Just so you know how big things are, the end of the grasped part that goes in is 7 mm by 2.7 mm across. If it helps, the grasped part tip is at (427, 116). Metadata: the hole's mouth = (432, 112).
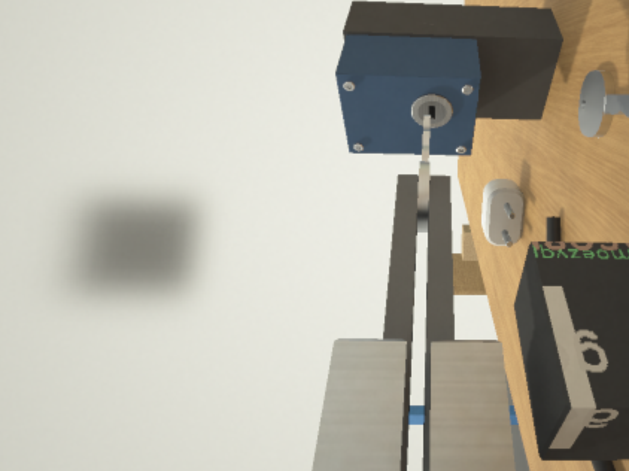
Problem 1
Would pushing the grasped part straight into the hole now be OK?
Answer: Not yet. Swing the grasped part's back end 4.5° nearer to the camera, pivoting on its tip. Shift the grasped part 2.1 mm to the right and 6.4 mm further from the camera. Then slide it straight in.
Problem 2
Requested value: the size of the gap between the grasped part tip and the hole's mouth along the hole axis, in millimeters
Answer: 11.1 mm
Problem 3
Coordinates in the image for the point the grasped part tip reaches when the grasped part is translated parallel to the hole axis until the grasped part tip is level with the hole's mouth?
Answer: (427, 100)
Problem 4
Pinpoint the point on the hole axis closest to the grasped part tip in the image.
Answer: (431, 128)
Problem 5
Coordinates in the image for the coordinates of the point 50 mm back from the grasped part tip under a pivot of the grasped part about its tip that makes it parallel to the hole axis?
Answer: (424, 208)
